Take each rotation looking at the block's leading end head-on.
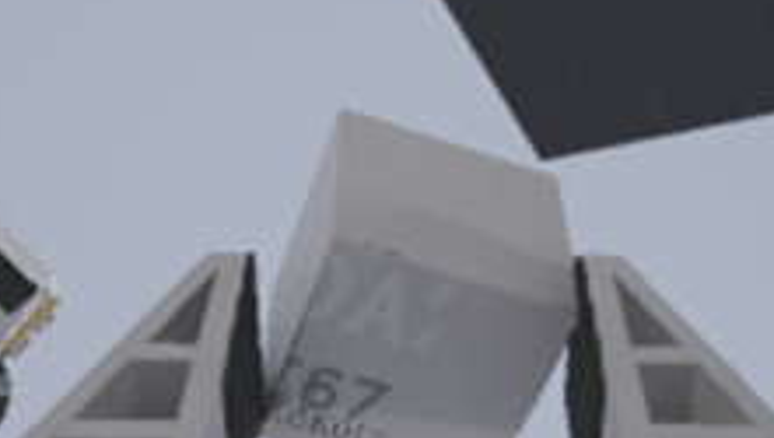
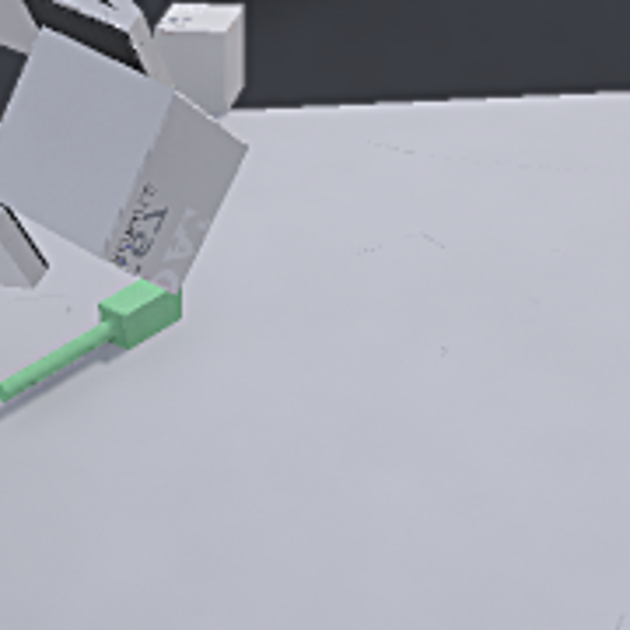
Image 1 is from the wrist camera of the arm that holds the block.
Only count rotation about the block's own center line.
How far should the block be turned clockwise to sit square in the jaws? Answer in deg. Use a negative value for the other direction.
20
